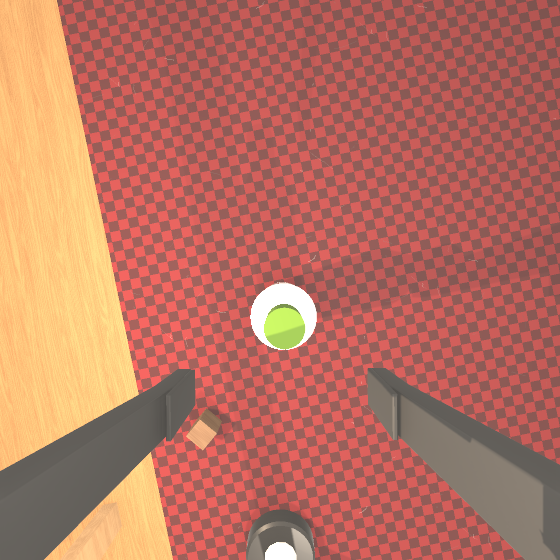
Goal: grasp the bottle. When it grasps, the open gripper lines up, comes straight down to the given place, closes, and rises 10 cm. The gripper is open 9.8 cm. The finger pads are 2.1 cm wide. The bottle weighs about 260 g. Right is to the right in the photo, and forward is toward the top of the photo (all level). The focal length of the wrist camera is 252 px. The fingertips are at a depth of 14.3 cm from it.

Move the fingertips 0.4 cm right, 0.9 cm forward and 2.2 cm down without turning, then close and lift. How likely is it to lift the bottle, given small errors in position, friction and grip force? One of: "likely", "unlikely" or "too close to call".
unlikely

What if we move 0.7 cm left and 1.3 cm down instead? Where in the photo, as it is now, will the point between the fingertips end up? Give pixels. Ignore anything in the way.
(270, 377)

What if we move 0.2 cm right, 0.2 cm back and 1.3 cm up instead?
(285, 401)

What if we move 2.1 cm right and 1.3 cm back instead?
(318, 409)

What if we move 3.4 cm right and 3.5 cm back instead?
(341, 448)
